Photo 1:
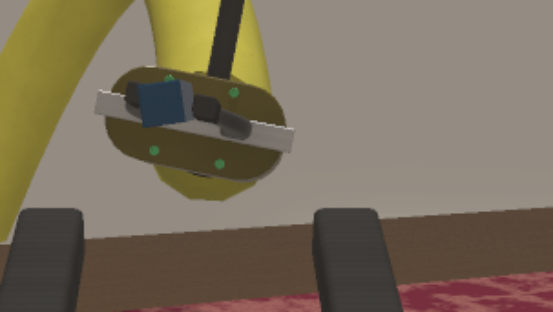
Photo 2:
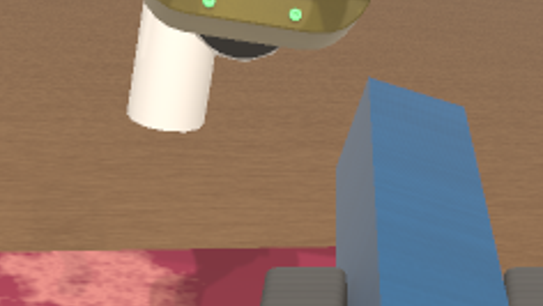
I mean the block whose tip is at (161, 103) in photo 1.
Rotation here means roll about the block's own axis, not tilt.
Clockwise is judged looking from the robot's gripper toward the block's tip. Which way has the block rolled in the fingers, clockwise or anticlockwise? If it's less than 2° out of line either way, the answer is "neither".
clockwise
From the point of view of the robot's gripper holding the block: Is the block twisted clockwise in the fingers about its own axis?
yes
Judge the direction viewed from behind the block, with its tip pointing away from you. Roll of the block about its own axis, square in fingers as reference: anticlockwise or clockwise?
clockwise
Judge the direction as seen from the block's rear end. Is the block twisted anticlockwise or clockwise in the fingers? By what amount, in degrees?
19° clockwise
